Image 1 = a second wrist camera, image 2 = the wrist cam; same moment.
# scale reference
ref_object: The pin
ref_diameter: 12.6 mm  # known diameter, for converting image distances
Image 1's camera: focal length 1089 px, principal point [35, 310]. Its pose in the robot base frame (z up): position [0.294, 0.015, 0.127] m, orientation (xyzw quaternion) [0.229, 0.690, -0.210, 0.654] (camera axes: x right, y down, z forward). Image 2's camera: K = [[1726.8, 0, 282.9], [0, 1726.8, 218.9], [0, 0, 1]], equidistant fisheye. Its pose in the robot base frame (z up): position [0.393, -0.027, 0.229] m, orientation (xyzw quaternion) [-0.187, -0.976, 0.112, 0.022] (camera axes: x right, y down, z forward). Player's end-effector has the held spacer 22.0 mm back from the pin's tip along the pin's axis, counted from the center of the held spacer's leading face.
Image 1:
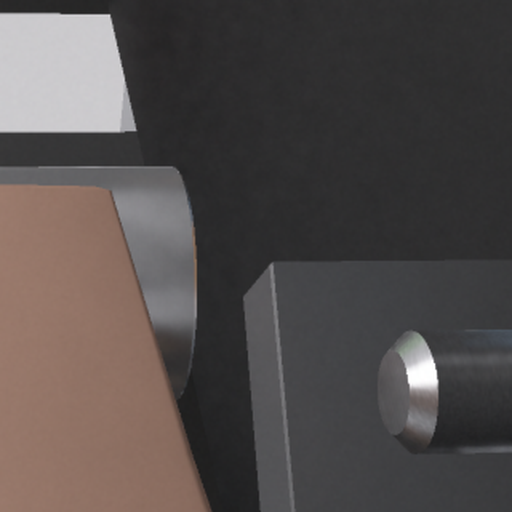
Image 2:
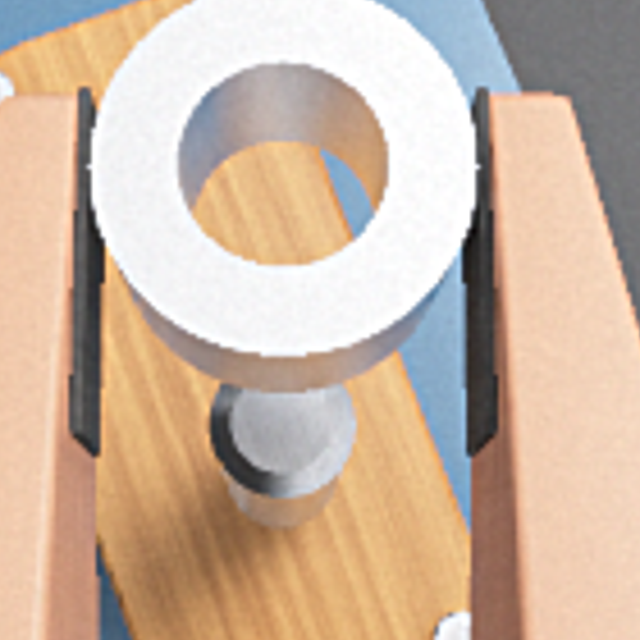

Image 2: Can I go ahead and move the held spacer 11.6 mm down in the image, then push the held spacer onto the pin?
Yes. It's already straight, so go ahead.
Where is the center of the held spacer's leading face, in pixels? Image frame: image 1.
[173, 284]
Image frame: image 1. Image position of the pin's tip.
[393, 392]
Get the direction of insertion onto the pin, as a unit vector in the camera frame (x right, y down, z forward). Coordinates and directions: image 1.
[1.00, -0.01, 0.06]
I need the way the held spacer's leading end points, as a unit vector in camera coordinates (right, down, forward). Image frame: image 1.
[1.00, -0.01, 0.06]
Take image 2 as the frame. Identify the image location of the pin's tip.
[282, 422]
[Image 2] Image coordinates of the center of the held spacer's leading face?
[283, 229]
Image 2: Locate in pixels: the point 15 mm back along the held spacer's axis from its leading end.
[283, 177]
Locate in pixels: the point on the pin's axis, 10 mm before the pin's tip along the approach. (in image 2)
[282, 407]
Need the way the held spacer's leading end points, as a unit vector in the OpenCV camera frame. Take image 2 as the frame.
[0.00, 0.23, 0.97]
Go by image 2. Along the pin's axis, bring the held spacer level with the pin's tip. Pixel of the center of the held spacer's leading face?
[283, 286]
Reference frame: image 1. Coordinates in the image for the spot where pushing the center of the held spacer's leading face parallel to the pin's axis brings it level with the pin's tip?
[381, 282]
